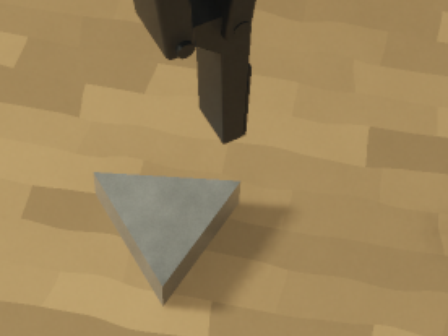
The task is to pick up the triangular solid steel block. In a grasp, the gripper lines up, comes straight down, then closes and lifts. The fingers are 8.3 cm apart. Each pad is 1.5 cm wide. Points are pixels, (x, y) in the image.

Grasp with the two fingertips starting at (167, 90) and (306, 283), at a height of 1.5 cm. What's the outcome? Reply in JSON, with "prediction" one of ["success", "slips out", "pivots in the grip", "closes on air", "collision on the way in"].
{"prediction": "closes on air"}
